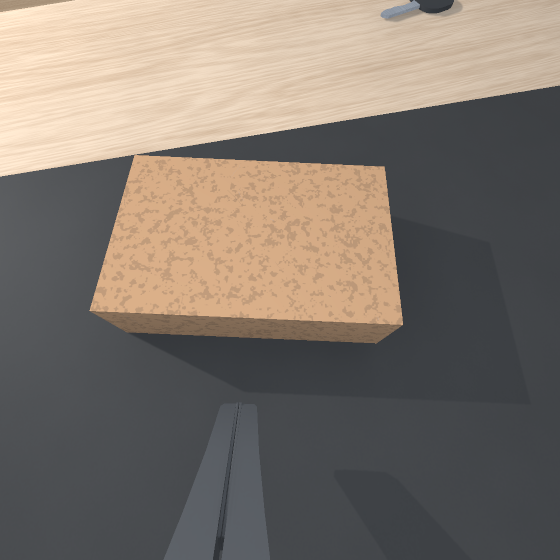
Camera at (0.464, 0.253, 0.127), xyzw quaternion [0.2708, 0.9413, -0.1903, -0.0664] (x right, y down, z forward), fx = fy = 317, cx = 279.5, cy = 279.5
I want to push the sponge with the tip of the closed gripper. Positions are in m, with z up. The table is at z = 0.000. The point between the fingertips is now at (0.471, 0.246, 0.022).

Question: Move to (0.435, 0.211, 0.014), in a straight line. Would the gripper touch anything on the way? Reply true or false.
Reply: true
